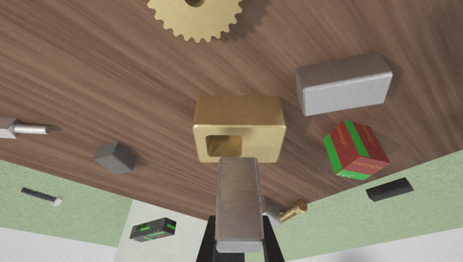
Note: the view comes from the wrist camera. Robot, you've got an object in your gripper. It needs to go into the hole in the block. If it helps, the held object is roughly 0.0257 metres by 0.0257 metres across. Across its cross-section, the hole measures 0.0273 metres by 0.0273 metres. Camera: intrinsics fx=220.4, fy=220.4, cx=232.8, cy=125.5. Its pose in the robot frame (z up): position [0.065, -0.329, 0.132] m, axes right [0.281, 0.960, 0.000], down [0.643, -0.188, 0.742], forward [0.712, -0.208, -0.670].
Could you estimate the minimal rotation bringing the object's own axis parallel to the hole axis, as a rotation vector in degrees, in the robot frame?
[0, 0, 0]

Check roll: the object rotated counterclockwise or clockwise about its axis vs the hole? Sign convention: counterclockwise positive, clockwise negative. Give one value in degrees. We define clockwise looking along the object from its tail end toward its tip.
+1

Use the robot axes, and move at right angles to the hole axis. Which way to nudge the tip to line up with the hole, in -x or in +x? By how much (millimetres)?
-x, 2 mm

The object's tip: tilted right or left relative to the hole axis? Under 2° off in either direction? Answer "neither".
neither

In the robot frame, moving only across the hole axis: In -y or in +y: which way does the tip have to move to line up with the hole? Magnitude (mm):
-y, 10 mm

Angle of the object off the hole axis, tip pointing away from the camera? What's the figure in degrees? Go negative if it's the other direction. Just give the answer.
0

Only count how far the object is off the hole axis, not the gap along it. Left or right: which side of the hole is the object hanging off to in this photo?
right

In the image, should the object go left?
Yes

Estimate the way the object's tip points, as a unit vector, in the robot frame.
[0.00, 0.00, -1.00]
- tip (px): (237, 166)
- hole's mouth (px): (224, 146)
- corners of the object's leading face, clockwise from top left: (220, 156), (255, 156), (253, 174), (221, 174)
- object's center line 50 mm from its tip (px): (239, 245)
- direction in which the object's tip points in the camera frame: [0.00, -0.74, 0.67]
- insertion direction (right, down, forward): [0.00, -0.74, 0.67]
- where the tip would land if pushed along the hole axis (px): (237, 146)
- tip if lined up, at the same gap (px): (223, 167)
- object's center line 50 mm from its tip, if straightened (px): (239, 245)
